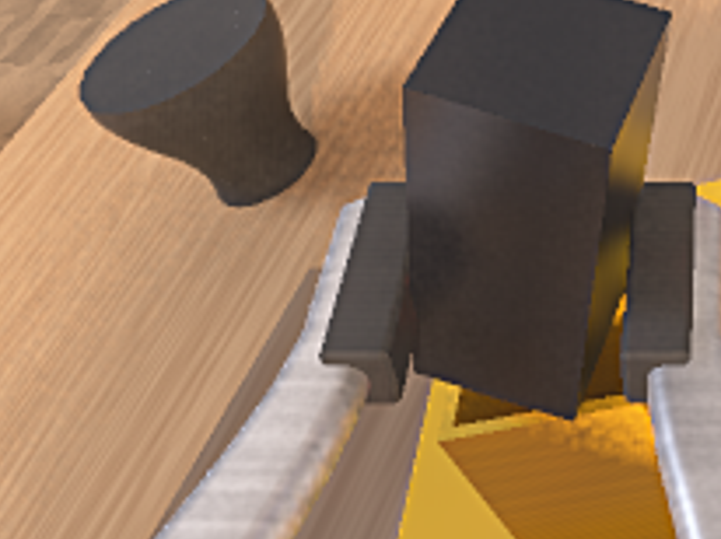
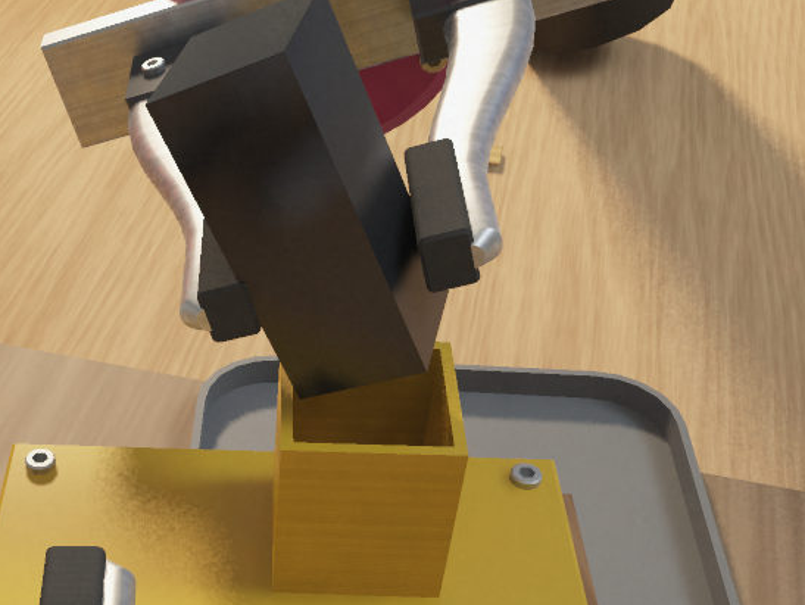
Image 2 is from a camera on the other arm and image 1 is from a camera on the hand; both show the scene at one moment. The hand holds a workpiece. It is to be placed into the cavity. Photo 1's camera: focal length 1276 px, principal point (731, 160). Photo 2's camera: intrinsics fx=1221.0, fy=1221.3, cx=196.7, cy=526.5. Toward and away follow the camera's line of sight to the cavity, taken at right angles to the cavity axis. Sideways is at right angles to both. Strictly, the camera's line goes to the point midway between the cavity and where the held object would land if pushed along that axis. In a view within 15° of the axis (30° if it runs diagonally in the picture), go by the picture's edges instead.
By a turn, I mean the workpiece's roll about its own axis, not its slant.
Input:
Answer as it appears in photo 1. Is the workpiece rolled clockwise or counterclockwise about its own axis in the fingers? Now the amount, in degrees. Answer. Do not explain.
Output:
Clockwise, 14°

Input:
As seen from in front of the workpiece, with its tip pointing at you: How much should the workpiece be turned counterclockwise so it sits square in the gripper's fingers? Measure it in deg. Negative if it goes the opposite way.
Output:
-14

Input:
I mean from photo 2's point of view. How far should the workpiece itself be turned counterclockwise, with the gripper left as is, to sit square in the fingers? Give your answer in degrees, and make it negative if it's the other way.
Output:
14

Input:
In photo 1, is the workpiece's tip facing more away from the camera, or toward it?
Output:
Away

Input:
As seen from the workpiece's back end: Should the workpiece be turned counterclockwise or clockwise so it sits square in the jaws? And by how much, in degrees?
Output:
Counterclockwise, 14°
